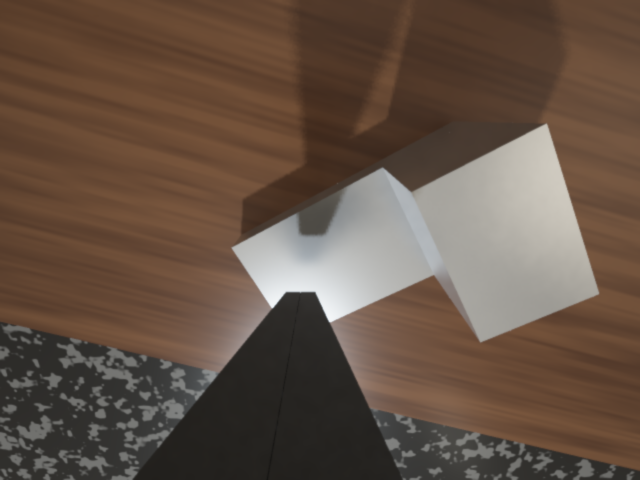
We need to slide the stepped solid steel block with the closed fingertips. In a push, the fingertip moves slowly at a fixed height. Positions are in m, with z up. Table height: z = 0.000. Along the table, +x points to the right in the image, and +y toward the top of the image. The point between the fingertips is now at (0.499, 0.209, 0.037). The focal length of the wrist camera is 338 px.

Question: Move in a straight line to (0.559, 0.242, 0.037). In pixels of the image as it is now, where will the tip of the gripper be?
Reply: (474, 217)

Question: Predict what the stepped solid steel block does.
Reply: It slides along with almost no turn.

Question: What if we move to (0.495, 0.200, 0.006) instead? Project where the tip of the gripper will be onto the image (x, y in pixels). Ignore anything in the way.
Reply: (296, 283)

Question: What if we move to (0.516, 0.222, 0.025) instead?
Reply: (345, 257)

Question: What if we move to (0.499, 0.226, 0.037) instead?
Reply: (300, 257)

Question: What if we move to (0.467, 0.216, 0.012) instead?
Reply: (233, 257)

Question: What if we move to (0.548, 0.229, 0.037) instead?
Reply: (436, 253)

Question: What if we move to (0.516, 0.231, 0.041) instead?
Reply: (347, 249)
